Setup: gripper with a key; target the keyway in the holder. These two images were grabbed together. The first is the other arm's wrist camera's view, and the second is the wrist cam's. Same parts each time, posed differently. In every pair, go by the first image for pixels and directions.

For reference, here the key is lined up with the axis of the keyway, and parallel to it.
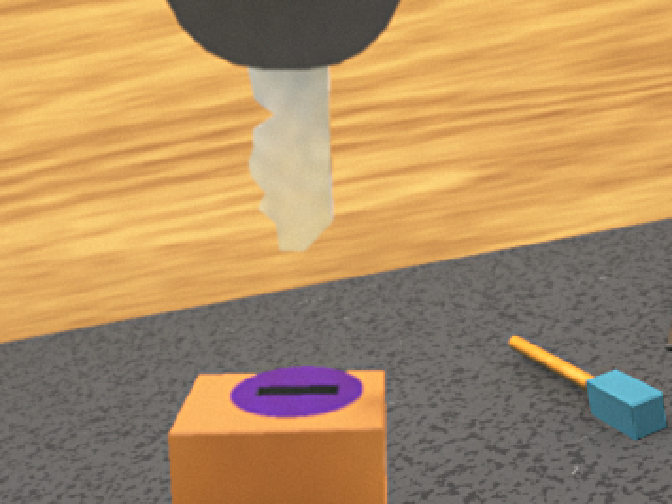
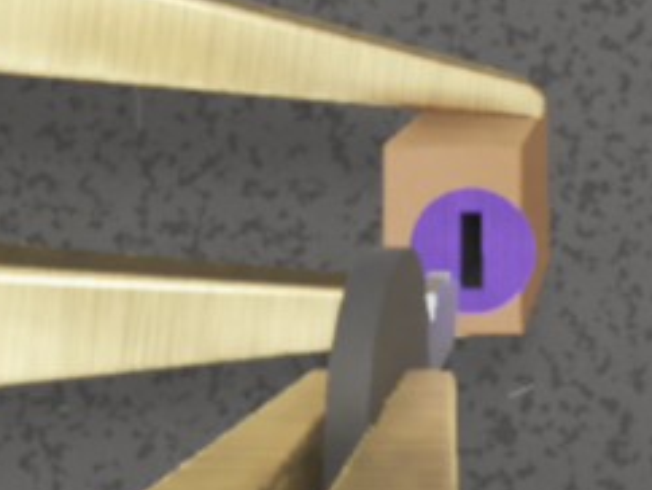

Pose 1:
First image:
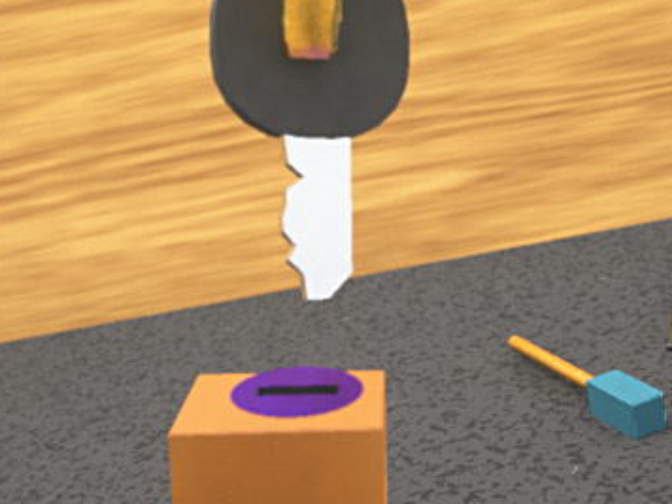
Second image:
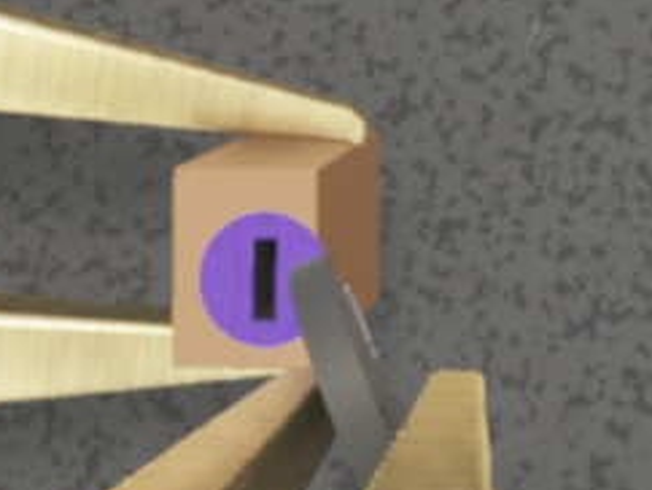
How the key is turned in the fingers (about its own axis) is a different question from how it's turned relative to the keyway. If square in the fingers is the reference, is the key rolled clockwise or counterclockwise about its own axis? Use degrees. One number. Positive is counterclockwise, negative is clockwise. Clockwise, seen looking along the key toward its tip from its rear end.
23
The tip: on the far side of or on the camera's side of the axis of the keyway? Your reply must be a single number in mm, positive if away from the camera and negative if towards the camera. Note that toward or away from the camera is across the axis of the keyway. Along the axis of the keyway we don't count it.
10.6
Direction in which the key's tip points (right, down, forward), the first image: [0.02, 1.00, -0.09]

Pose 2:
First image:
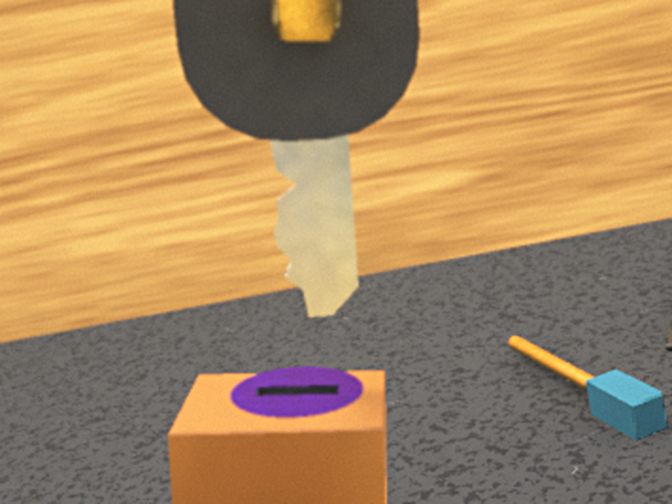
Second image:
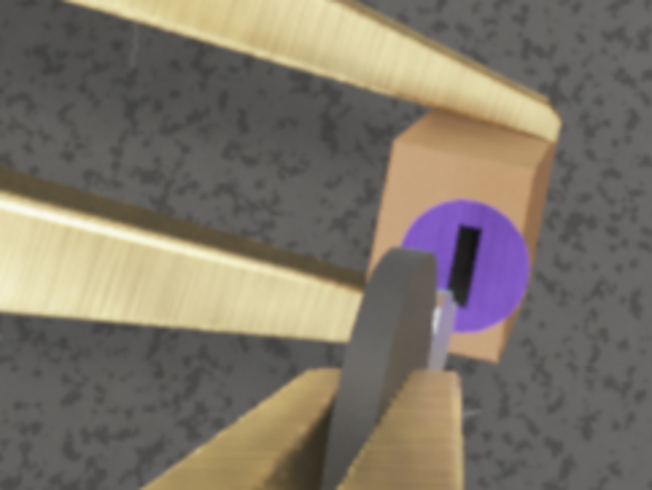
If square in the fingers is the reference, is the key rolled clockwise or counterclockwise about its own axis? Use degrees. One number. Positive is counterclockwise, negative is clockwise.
-8
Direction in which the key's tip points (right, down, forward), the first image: [0.05, 0.98, 0.19]

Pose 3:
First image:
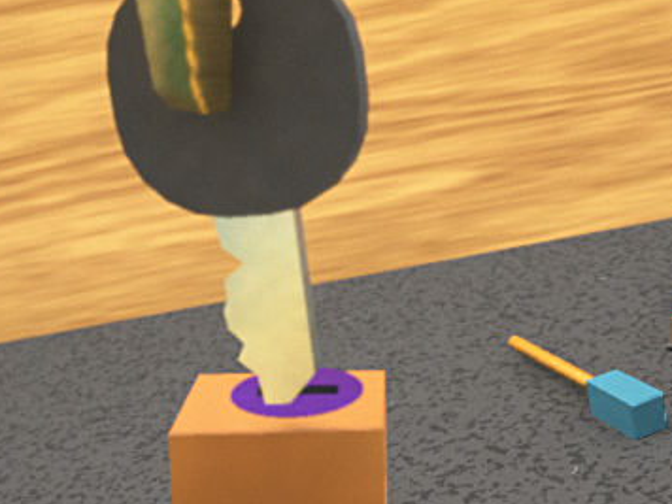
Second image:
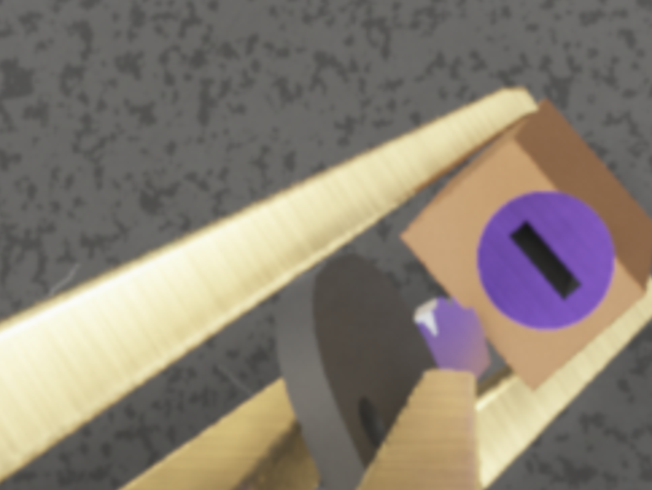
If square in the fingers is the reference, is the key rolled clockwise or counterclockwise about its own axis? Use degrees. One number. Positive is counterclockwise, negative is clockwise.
27
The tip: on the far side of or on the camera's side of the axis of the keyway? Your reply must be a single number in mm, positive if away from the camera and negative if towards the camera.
-9.3
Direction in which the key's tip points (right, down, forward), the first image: [0.10, 0.98, 0.18]

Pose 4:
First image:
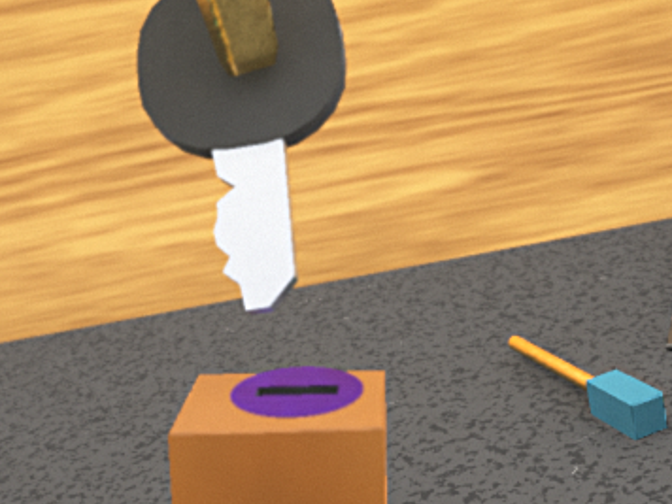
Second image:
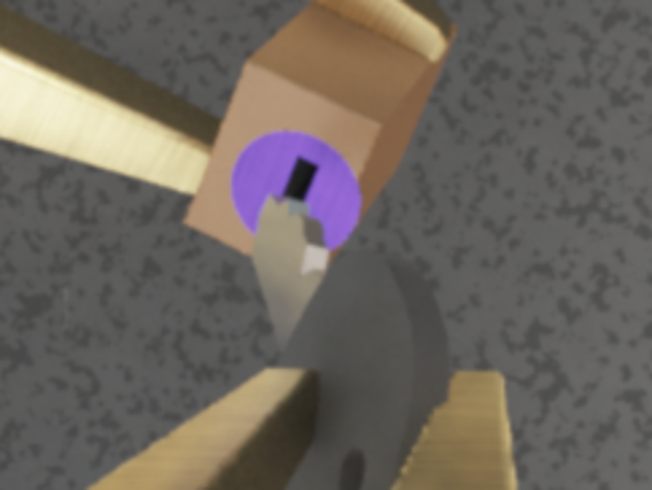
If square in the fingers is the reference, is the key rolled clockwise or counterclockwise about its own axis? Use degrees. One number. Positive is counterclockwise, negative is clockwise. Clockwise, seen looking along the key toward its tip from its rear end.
-32
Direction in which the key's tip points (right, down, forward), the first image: [0.14, 0.92, -0.37]

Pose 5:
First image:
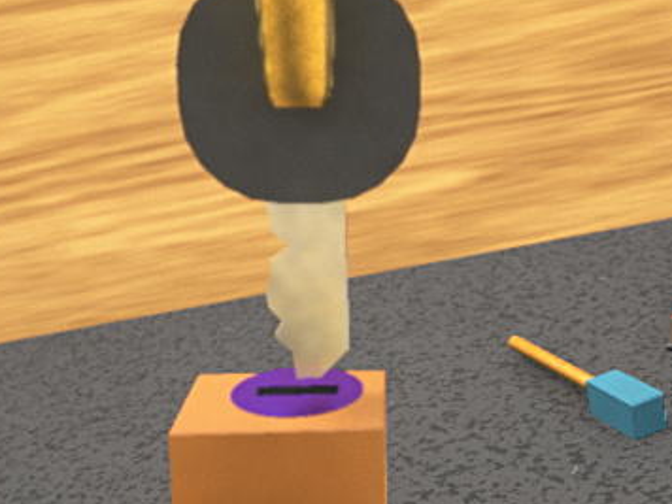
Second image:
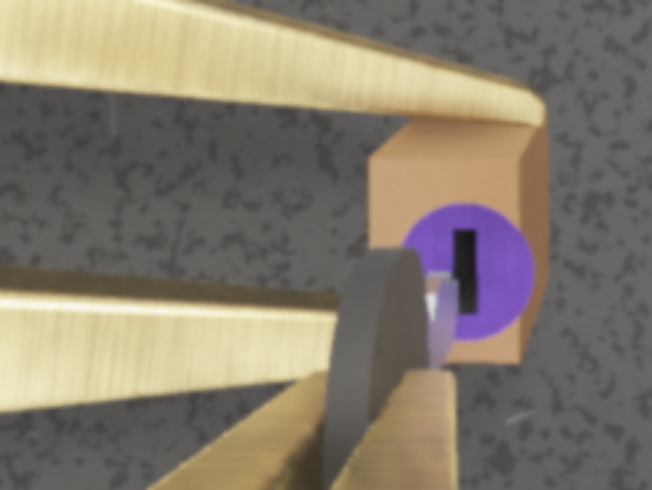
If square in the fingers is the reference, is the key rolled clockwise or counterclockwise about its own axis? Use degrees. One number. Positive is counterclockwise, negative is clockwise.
0
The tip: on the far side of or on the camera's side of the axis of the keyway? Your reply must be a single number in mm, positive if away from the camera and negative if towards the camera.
-1.6
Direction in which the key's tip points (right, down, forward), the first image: [0.00, 0.98, 0.18]
